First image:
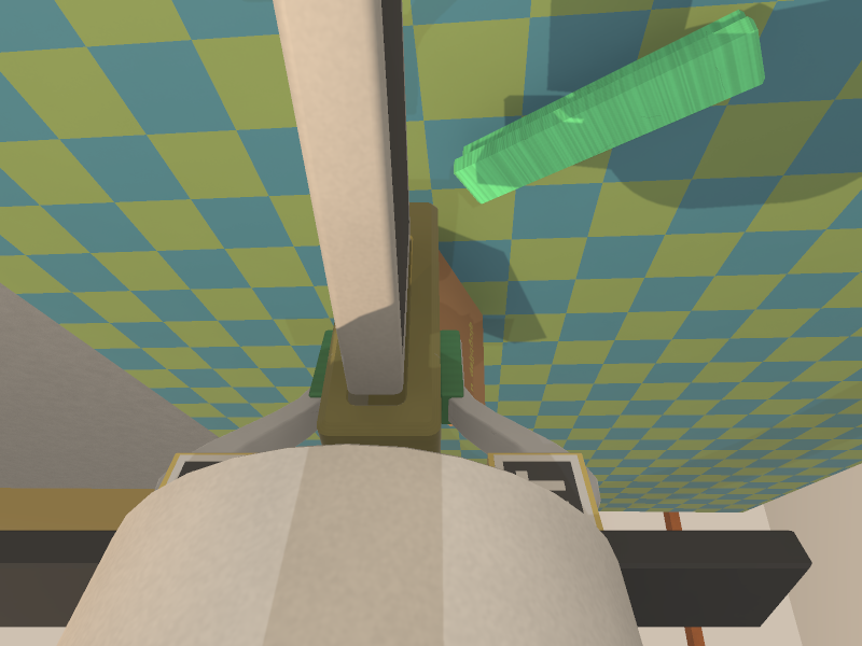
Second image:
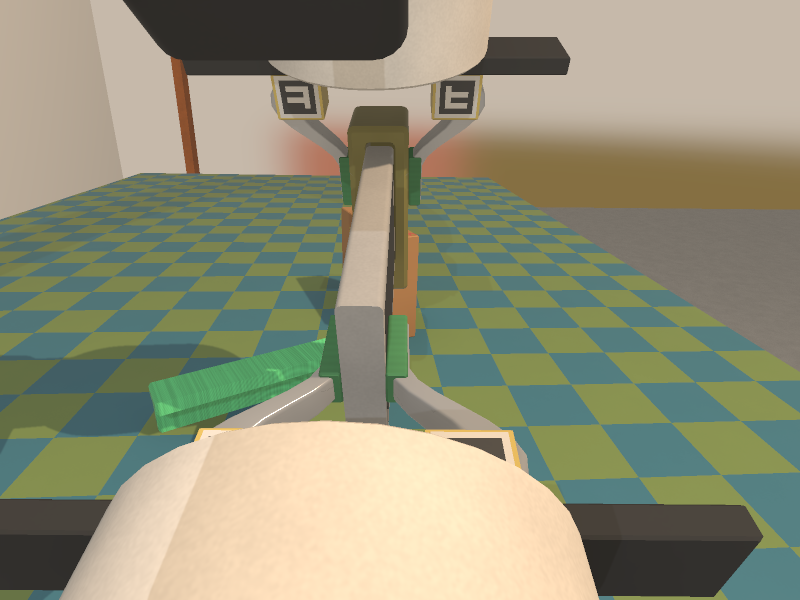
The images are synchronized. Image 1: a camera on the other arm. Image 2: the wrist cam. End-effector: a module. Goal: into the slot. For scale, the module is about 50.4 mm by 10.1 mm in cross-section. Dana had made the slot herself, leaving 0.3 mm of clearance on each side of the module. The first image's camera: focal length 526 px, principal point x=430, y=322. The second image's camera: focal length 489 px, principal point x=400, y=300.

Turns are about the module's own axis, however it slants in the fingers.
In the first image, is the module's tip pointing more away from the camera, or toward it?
away

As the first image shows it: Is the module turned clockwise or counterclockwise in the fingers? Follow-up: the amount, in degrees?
0°

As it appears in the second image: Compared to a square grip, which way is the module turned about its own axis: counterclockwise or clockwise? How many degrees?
0°

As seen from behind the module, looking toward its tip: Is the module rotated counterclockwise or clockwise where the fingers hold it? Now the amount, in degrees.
0°
